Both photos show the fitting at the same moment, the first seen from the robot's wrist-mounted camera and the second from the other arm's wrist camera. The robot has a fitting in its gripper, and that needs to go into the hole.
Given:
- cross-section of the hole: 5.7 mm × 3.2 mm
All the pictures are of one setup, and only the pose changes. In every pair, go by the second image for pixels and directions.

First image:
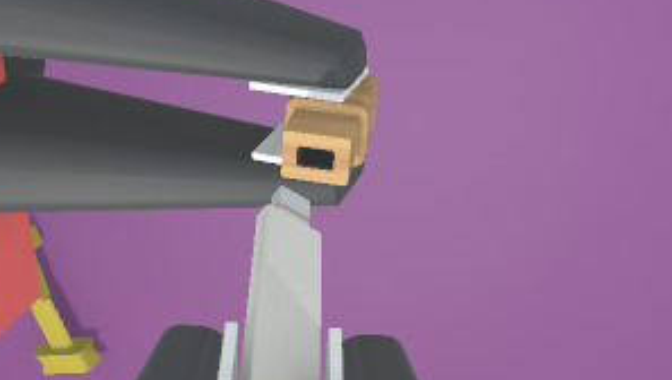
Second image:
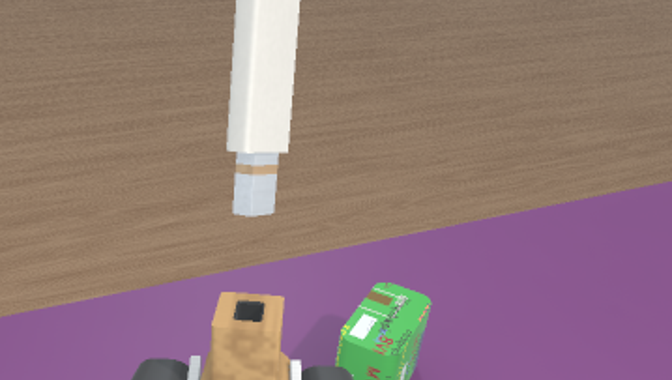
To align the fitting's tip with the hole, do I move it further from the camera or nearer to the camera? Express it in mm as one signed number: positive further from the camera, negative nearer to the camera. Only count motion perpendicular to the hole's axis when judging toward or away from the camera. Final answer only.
+1
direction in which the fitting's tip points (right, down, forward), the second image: [-0.07, 0.98, 0.18]

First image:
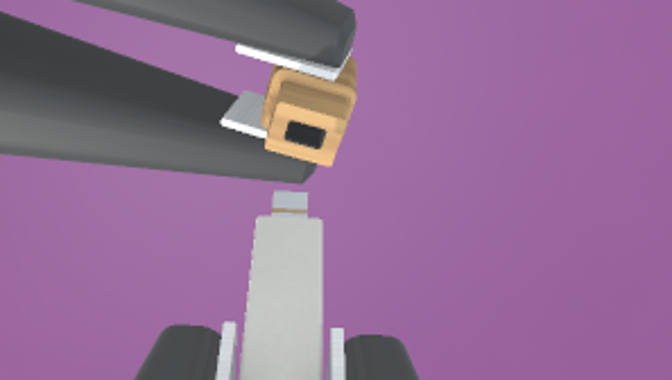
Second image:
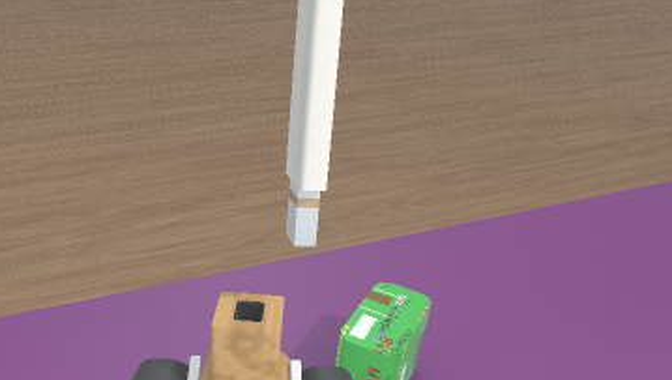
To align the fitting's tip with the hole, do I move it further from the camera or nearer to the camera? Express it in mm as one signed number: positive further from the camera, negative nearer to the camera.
0
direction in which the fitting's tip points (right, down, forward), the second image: [-0.06, 0.95, 0.31]

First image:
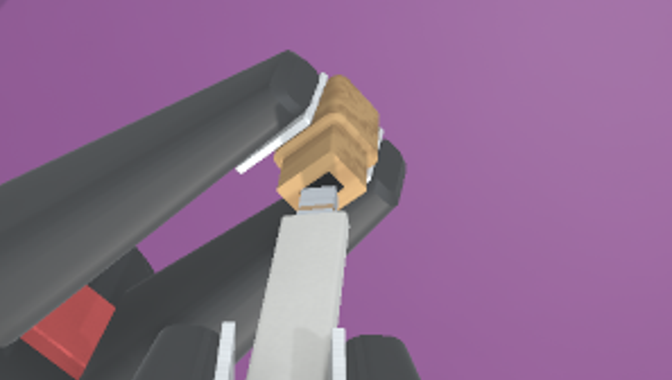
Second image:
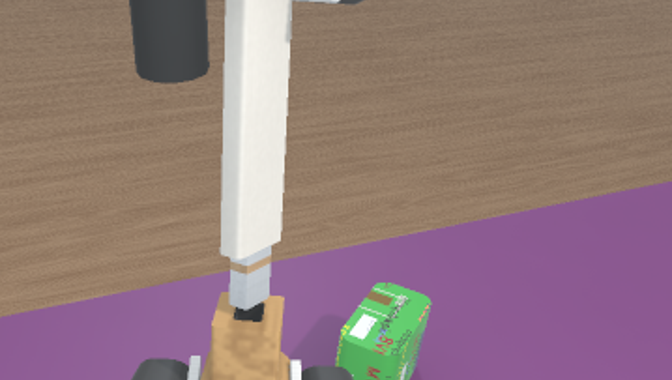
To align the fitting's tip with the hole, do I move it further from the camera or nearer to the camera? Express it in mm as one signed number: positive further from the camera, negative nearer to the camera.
0
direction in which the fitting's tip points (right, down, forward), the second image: [-0.03, 0.93, 0.36]

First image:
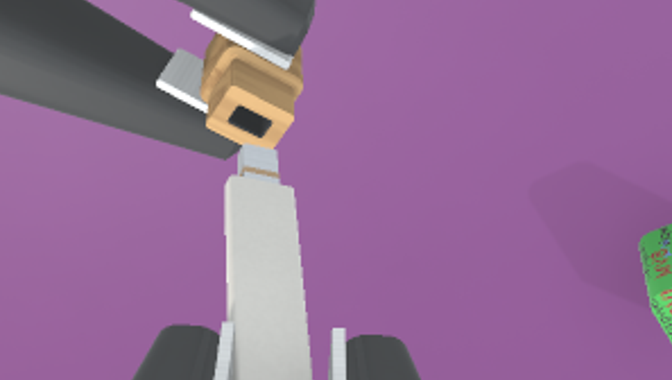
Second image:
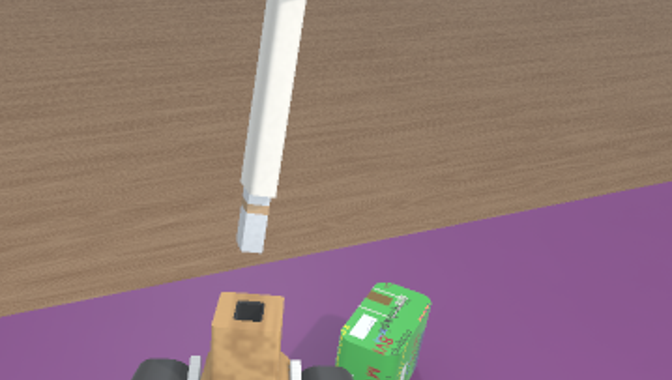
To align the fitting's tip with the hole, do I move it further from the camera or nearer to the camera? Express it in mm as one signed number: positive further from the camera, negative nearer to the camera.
-1
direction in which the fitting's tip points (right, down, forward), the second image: [-0.14, 0.96, 0.24]

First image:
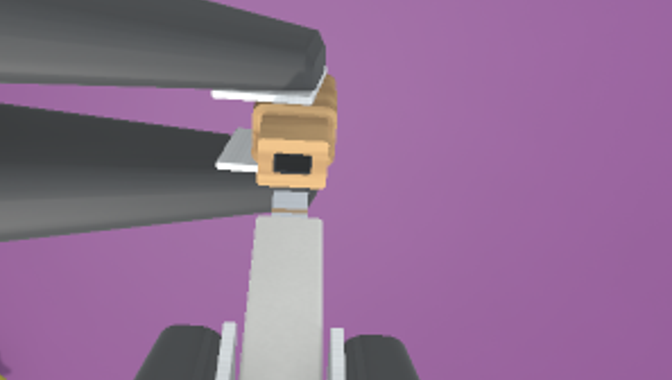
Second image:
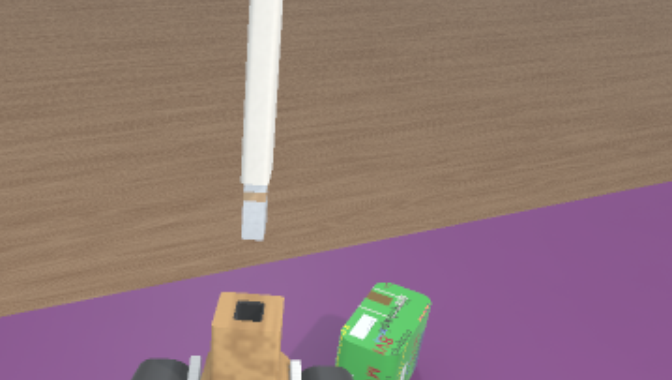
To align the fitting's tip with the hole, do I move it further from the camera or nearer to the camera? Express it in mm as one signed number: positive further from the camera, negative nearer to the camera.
0
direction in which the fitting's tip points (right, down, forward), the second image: [-0.05, 0.94, 0.35]
